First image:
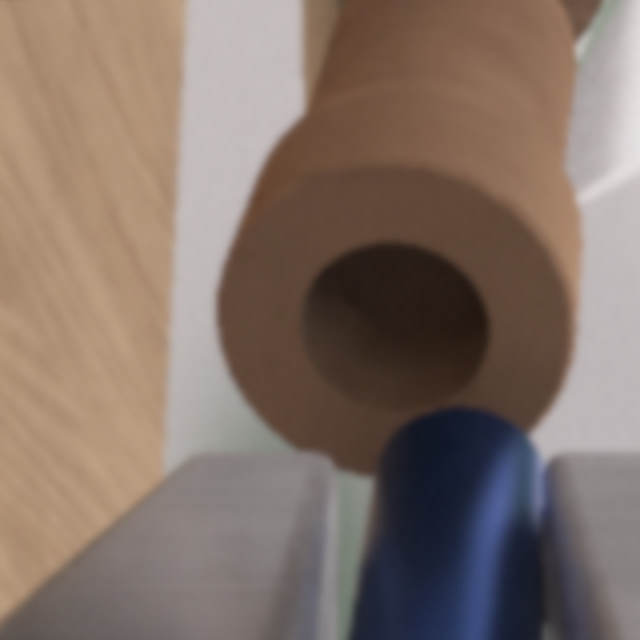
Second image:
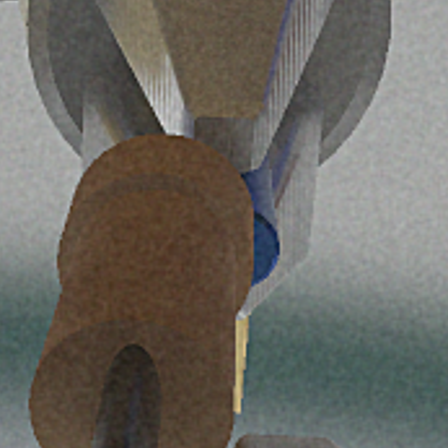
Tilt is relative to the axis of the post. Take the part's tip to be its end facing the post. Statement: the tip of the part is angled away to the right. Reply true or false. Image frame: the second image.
true
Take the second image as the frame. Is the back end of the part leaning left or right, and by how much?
Left, 2.5°
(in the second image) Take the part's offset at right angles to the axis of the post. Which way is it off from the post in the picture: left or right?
Left
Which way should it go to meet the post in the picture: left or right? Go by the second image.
Right
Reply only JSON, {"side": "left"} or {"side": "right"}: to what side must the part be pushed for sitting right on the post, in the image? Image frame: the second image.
{"side": "right"}
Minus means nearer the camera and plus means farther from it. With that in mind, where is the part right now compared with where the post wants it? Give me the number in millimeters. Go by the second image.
-4 mm
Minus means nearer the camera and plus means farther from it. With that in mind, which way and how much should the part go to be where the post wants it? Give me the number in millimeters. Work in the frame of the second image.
+4 mm
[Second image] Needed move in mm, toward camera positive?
-4 mm
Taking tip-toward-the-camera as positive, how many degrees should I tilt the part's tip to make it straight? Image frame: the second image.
-1.5 degrees
